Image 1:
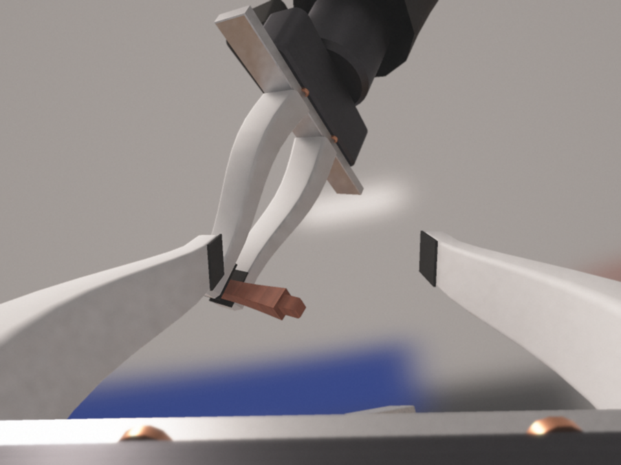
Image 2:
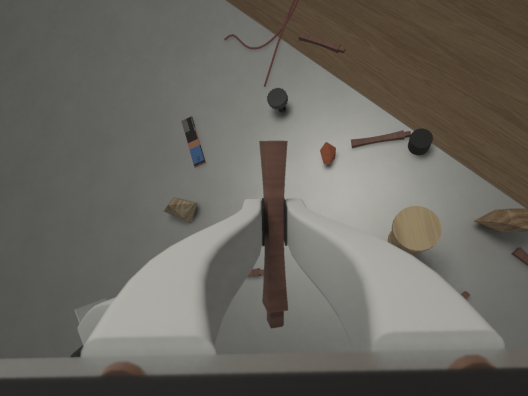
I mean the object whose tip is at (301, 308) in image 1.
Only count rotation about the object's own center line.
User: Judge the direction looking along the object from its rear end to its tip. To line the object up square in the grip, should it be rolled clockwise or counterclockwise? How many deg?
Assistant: clockwise, 14°
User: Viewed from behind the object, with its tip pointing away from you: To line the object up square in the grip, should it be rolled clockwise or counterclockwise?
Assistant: clockwise
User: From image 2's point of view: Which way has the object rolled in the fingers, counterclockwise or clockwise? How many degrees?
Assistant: counterclockwise, 14°
